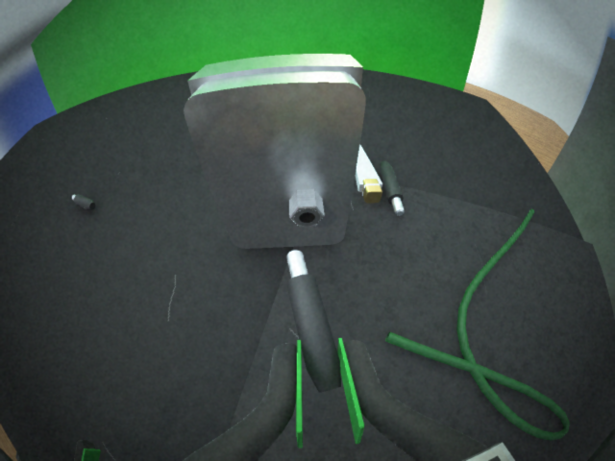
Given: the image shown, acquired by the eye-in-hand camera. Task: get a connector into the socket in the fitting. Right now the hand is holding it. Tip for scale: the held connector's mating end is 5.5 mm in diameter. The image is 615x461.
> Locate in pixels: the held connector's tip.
[294, 253]
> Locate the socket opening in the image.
[307, 217]
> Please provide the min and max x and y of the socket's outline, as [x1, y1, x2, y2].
[299, 212, 315, 222]
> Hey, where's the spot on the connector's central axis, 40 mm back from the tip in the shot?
[325, 371]
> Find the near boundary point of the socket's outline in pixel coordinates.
[307, 212]
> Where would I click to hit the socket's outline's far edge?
[307, 222]
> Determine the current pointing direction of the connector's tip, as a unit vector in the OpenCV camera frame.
[-0.23, -0.75, 0.62]
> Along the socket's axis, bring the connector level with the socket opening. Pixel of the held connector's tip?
[293, 222]
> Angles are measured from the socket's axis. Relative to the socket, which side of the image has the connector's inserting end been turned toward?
Left
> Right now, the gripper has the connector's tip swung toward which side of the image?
Left
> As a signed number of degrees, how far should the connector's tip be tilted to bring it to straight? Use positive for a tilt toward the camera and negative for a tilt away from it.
+2°
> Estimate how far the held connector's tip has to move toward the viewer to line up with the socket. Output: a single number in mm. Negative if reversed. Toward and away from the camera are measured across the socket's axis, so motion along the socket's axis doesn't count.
2
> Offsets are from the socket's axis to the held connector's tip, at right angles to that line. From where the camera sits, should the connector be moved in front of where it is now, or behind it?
in front
